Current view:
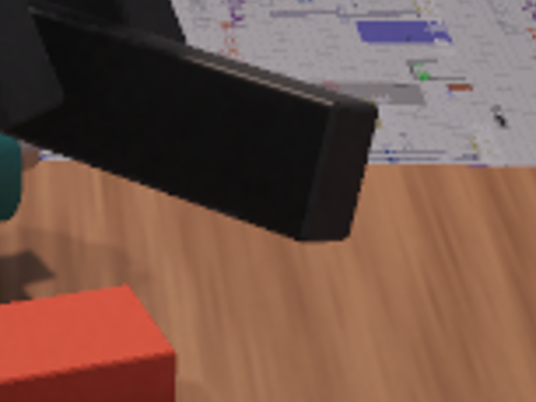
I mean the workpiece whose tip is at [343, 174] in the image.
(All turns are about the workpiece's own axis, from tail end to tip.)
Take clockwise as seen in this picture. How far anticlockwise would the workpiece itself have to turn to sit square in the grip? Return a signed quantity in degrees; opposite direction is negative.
+20
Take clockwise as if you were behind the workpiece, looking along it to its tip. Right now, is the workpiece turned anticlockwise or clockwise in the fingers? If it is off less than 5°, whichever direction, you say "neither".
Anticlockwise
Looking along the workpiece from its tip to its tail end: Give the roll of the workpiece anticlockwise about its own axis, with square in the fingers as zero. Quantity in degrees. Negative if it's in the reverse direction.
-20
